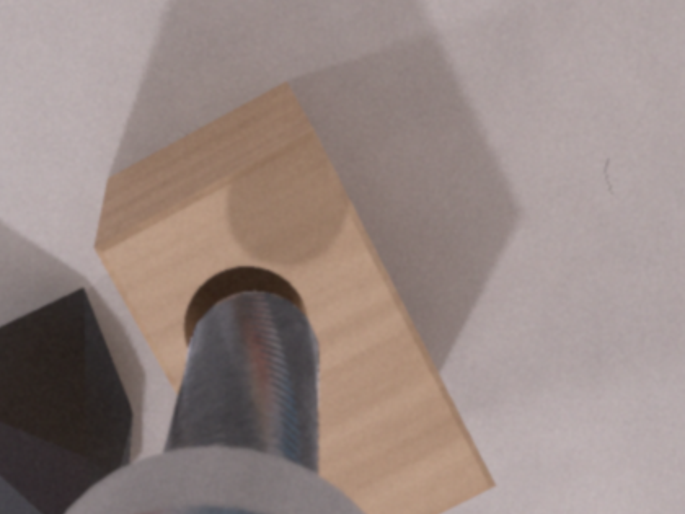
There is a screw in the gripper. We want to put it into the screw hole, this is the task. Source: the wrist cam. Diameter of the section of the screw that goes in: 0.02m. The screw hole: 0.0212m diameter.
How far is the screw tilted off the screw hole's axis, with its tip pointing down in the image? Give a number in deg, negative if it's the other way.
-1
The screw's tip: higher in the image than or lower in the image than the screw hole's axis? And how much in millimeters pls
3.9 mm higher
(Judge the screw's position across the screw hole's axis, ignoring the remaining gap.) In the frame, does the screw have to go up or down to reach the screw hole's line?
It has to go down in the frame.
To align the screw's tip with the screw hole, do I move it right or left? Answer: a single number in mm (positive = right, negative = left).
0.0
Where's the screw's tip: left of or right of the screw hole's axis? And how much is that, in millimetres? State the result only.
0.0 mm
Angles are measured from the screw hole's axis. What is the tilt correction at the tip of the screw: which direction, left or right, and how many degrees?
Left, 5°
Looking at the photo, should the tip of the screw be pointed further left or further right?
It should be pointed further left.
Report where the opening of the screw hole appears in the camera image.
(246, 327)
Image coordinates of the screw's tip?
(255, 352)
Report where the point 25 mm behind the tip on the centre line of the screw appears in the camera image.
(248, 403)
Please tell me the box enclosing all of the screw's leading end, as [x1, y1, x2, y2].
[196, 294, 314, 408]
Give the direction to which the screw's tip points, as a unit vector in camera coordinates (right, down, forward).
[0.07, -0.34, 0.94]
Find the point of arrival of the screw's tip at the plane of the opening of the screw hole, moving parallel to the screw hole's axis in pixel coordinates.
(246, 304)
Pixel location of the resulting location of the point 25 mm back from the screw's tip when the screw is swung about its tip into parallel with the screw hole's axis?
(263, 399)
